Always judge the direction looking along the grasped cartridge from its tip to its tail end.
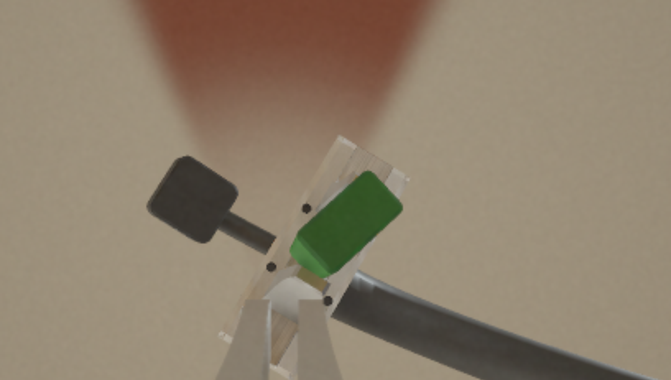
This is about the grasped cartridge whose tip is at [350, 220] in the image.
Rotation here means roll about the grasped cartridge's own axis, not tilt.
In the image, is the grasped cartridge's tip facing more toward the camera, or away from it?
Toward

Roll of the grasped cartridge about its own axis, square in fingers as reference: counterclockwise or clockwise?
Clockwise
